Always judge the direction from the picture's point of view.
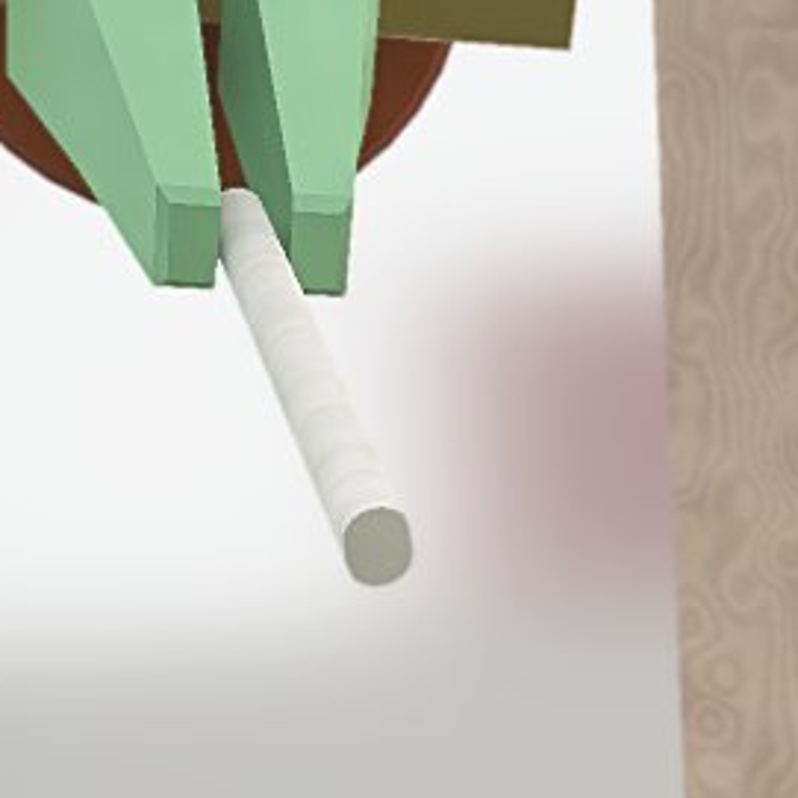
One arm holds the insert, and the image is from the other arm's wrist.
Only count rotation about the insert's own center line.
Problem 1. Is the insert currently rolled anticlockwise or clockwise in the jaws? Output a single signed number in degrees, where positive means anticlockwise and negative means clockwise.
13

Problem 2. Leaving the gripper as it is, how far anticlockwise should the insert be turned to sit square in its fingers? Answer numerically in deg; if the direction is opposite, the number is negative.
-13

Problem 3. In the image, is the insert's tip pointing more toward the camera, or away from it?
toward
